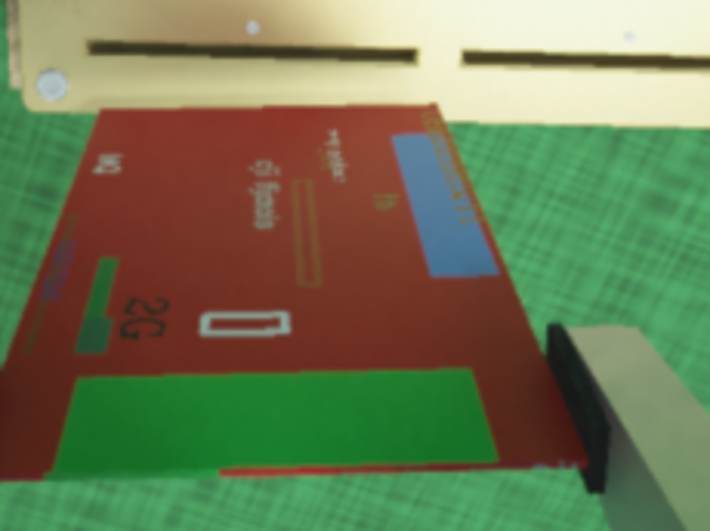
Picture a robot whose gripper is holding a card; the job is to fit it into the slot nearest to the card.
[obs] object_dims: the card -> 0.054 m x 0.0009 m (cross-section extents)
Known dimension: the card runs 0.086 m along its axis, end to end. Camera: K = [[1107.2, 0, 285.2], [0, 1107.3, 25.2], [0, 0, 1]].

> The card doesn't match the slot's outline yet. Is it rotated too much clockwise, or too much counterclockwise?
It's rotated too much counterclockwise.
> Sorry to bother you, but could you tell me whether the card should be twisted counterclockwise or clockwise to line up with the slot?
Clockwise
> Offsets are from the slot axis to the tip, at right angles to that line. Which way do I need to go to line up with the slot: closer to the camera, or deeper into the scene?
Closer to the camera.
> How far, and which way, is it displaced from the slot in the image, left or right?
3.0 mm right
